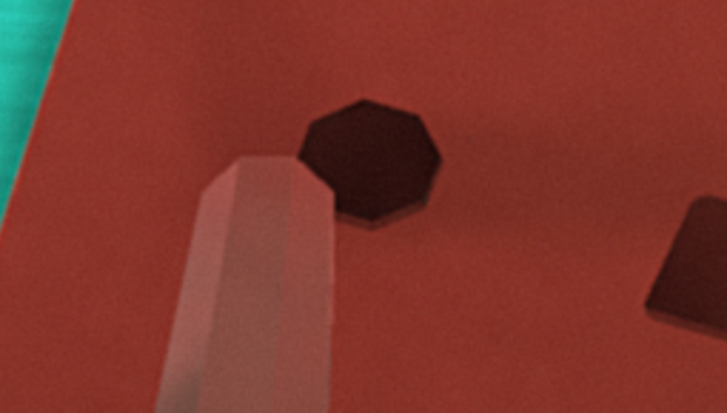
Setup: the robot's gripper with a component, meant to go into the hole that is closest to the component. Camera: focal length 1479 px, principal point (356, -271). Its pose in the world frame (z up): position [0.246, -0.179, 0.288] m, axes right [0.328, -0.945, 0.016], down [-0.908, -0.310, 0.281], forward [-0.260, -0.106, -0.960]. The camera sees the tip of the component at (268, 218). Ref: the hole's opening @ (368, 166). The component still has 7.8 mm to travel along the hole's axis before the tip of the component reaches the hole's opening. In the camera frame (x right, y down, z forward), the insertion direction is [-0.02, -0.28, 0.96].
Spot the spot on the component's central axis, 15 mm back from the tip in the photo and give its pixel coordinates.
(257, 309)
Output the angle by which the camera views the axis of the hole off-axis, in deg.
33
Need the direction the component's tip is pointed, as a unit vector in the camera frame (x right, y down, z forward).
[0.00, -0.18, 0.98]
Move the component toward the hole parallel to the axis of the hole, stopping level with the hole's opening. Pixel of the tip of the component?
(271, 171)
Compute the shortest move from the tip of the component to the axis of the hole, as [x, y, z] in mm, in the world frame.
[3.6, -8.9, 0.0]
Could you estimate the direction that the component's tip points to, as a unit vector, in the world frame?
[-0.09, -0.05, -0.99]
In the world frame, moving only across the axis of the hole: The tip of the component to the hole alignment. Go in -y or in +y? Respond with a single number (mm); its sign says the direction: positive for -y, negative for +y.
8.9
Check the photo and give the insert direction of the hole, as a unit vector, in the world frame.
[0.00, 0.00, -1.00]
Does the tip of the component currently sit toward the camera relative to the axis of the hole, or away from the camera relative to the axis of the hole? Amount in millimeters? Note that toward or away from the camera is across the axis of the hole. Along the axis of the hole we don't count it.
0.7 mm away
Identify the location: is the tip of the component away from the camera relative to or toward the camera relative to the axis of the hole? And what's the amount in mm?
0.7 mm away
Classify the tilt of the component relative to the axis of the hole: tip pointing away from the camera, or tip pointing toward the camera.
away
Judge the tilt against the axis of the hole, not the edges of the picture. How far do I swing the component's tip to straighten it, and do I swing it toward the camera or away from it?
6°, toward the camera
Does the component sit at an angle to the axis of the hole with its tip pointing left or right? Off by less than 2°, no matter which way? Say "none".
none
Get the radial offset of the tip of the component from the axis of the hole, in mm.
9.5
